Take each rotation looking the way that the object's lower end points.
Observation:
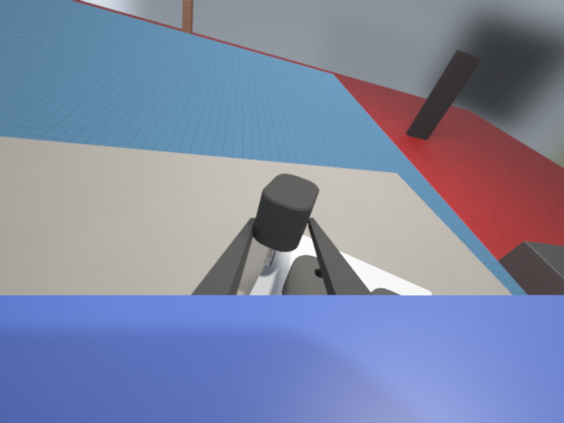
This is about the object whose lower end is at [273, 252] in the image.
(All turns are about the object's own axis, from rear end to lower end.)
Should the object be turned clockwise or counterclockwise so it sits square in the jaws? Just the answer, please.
counterclockwise
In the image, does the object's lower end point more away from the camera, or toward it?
away
